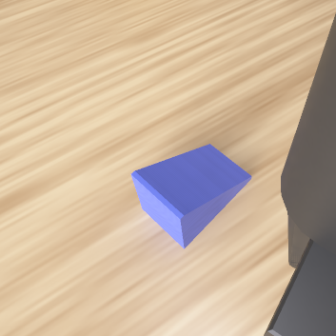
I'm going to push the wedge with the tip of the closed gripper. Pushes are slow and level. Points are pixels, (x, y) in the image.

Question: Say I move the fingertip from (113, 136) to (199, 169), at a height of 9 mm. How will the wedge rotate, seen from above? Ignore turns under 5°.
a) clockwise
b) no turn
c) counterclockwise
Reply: a

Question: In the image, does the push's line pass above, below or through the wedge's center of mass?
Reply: Above it

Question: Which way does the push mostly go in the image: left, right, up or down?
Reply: right
